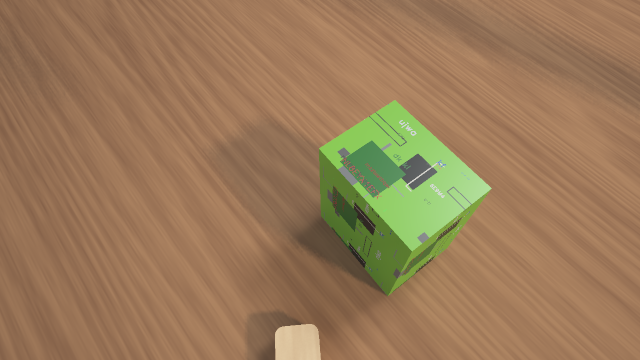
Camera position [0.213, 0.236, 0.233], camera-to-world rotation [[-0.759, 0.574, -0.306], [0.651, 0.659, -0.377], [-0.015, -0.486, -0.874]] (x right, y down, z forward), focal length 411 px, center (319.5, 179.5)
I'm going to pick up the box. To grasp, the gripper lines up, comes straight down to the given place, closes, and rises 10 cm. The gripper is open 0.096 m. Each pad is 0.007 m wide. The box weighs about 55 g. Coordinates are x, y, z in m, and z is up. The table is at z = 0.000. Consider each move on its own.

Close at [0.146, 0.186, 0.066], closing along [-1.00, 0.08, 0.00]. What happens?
It's held firmly, and lifts cleanly.

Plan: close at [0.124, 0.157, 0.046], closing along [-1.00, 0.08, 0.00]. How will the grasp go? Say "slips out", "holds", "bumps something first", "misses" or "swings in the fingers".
holds

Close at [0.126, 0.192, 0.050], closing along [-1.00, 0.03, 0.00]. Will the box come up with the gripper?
Yes.

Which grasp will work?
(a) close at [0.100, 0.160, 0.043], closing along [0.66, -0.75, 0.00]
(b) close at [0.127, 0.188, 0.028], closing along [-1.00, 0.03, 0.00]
(b)

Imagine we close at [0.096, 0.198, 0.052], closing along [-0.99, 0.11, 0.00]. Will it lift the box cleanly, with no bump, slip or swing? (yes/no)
no

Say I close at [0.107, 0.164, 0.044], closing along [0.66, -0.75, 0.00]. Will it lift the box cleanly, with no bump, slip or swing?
No

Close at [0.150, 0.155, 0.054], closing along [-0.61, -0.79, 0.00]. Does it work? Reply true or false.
false

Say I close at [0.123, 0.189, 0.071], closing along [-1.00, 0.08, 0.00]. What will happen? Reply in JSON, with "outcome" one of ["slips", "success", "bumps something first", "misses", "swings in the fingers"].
{"outcome": "success"}

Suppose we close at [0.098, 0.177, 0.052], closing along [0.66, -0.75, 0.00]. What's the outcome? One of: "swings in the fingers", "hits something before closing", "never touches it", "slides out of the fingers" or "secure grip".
slides out of the fingers

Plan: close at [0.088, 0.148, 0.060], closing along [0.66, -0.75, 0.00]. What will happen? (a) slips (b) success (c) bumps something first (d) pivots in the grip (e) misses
e

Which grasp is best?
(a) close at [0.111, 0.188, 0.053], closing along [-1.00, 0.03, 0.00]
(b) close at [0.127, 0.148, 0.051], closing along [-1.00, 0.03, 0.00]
(a)
